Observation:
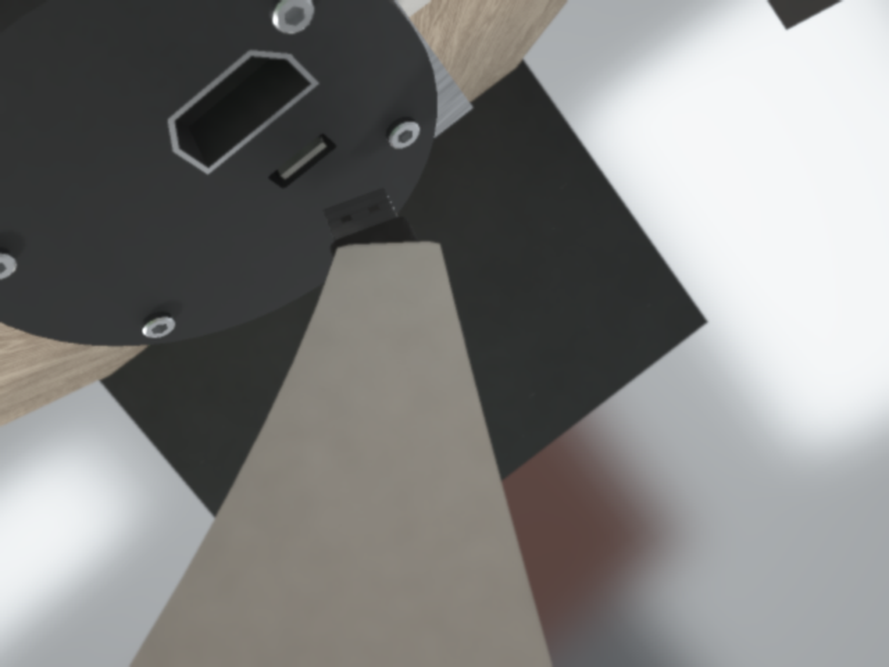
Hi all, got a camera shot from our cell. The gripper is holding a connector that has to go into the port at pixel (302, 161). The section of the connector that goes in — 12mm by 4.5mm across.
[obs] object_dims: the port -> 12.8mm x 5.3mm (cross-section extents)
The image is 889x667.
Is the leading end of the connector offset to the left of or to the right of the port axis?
right
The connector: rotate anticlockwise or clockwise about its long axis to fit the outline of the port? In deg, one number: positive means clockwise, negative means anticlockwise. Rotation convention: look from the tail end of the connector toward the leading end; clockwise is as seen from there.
-21
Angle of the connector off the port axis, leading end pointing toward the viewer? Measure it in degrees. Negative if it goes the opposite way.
-21
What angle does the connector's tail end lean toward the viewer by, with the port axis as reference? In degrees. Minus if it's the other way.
21
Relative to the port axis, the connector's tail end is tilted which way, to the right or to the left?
left
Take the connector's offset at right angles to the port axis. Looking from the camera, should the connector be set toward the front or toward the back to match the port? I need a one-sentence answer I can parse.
It should be set toward the front.
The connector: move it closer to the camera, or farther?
Closer
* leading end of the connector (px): [356, 207]
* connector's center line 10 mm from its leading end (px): [369, 236]
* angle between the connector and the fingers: 28°
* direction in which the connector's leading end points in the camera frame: [-0.31, -0.62, 0.72]
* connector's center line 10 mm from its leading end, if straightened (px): [379, 246]
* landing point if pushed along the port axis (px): [343, 184]
